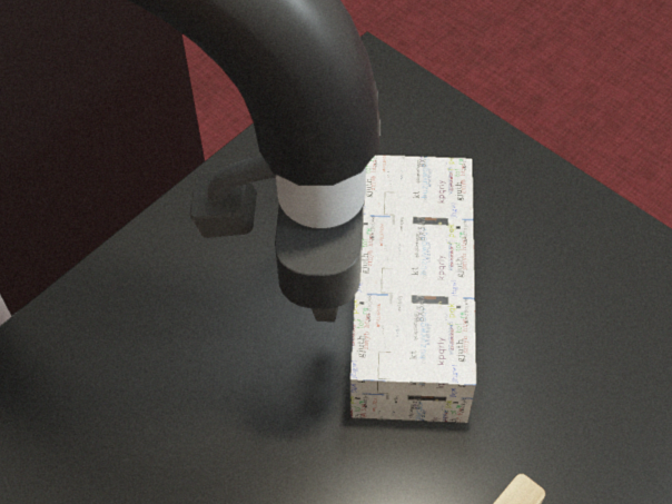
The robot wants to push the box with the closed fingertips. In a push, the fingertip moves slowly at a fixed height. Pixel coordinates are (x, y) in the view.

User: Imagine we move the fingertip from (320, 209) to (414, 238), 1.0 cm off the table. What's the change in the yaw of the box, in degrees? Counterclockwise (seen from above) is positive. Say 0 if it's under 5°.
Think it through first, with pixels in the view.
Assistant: In the view, it goes mostly right.
The center of mass is at (413, 284). Projected to the push's height, it's at (411, 298).
The push's line passes above the center of mass.
Pushing right, above the center of mass, turns it clockwise.
Answer: -25
